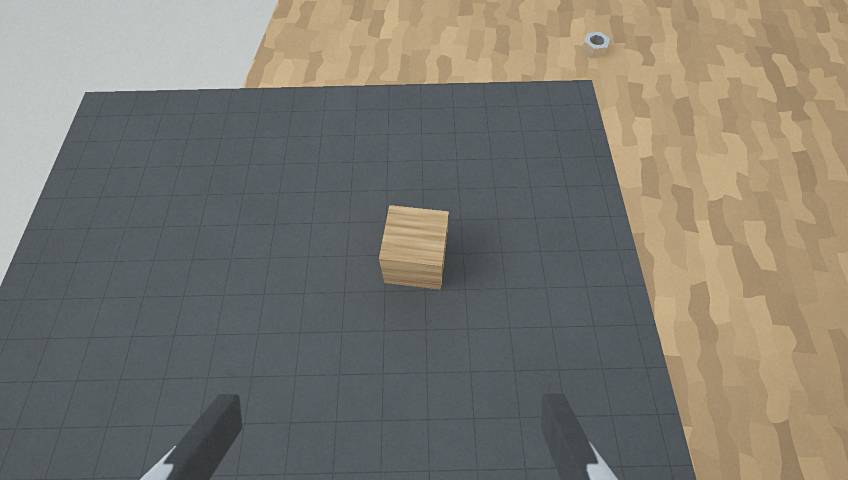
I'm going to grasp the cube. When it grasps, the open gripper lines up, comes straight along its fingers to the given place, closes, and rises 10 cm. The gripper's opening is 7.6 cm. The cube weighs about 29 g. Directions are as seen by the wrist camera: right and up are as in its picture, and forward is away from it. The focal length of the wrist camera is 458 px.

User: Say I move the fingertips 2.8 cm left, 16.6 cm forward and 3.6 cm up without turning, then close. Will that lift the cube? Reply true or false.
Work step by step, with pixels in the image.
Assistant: Open fingertips: [302, 252] and [425, 252]
Their height above the table: 2.0 cm
Way in: a finger hits the cube at [434, 265].
Answer: false
